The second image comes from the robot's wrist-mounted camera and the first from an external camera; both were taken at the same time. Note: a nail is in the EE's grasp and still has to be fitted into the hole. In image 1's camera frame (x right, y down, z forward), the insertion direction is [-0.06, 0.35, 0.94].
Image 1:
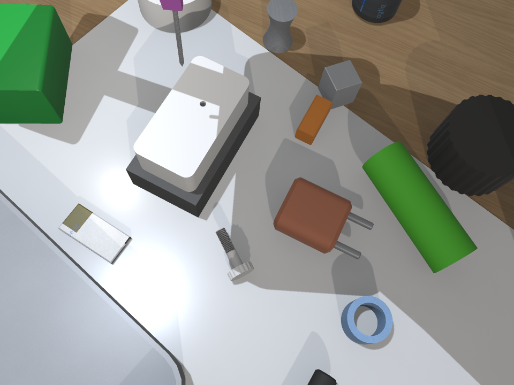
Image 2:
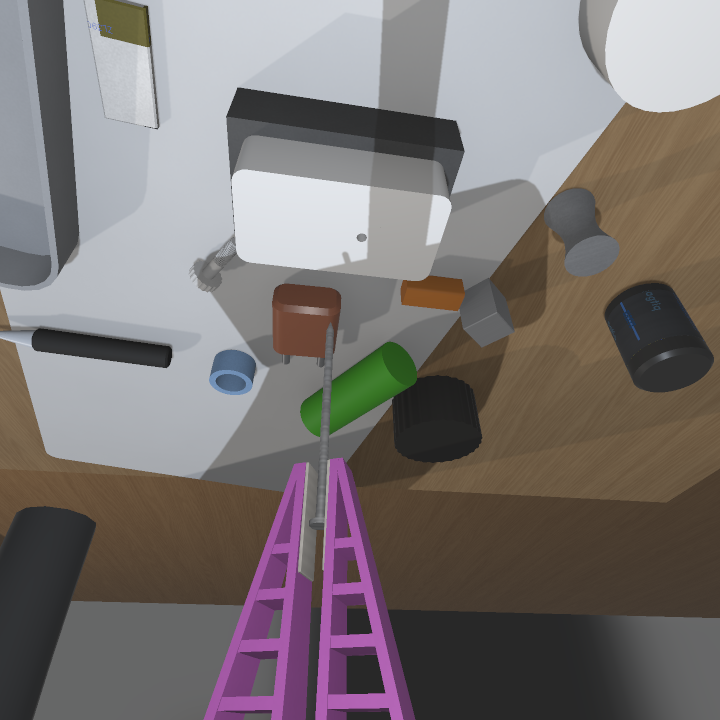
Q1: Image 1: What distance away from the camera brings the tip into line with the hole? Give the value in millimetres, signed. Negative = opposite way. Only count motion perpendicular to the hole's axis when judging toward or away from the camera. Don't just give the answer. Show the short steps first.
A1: Image 1: tip at (182, 66), hole at (202, 103)
Image 2: tip at (330, 322), hole at (361, 237)
Let g be the gap along the axis, d the offset away from image 1's camera, and s the offset to the right in image 1
s ≈ -7.6 mm
In image 1 it looks 16.9 mm out along the axis: 0.51 g + 0.86 d + 0.02 s = 16.9
In image 2 it looks 22.0 mm out along the axis: 0.6 g - 0.37 d + 0.71 s = 22.0
Solving: g = 42.4 mm, d = -5.3 mm
Answer: 5.3
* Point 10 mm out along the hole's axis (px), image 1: (201, 93)
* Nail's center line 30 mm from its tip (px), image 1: (176, 20)
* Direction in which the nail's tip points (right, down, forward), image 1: [-0.08, 0.34, 0.94]
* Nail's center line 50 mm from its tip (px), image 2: (321, 505)
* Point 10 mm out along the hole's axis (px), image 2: (361, 257)
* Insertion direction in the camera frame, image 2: [0.00, -0.78, 0.63]
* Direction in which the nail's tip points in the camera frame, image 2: [0.00, -0.79, 0.62]
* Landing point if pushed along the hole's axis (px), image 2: (335, 227)
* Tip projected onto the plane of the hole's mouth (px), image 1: (189, 114)
